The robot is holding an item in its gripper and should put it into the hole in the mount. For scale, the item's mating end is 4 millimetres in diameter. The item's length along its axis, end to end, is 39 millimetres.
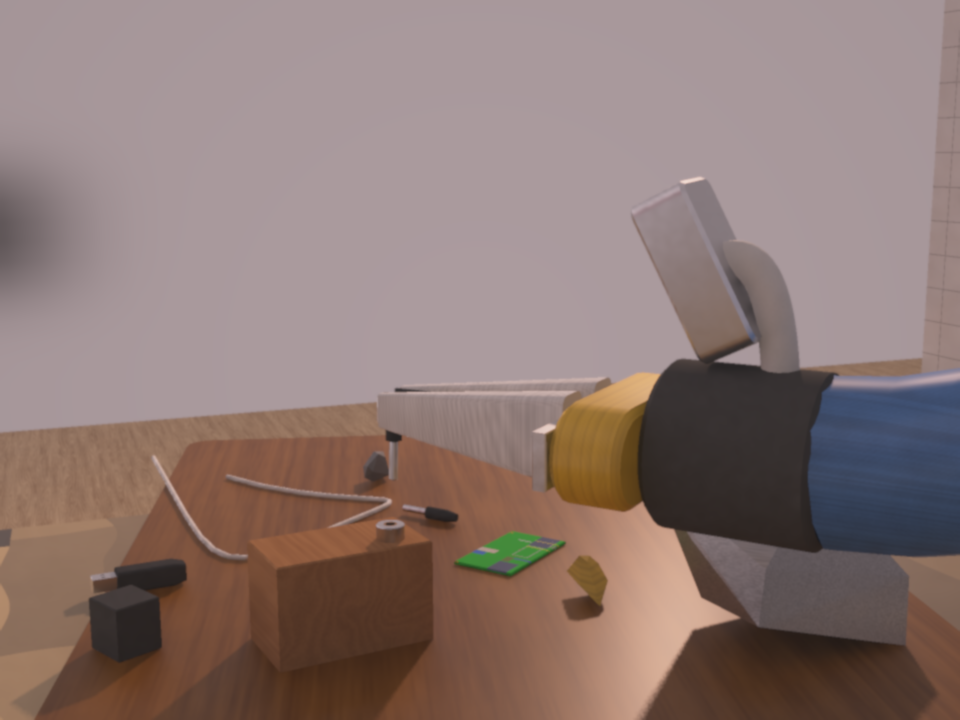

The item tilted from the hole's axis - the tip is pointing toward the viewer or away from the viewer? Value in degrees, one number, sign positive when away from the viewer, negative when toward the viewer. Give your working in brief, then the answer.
If it were straight, the item would be seen about 74° from end-on
It's seen about 77° from end-on
Its rear end leans 77 - 74 = 3° away from the viewer, so its tip points toward the viewer
So: -3

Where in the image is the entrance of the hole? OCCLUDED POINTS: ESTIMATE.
(390, 523)

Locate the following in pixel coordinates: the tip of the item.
(393, 479)

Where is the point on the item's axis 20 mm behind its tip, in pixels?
(393, 435)

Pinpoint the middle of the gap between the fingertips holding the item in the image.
(389, 405)

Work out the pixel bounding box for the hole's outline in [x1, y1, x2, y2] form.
[385, 522, 395, 525]

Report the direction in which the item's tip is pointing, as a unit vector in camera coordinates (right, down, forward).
[-0.02, 0.99, 0.12]

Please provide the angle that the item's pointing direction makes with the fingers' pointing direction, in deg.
91 deg

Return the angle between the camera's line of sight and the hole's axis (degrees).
72 deg

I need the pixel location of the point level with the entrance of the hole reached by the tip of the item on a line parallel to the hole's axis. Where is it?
(394, 524)

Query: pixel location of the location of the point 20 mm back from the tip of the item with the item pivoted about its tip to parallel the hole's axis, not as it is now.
(392, 436)
